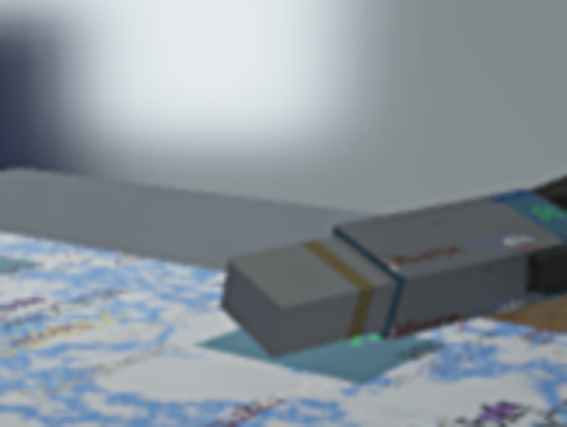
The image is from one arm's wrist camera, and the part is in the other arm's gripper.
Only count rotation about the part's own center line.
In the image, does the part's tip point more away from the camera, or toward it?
Toward

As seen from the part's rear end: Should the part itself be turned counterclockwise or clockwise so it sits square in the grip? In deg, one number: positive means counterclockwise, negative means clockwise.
-18

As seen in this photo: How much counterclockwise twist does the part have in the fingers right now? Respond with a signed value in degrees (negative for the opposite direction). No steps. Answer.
-18
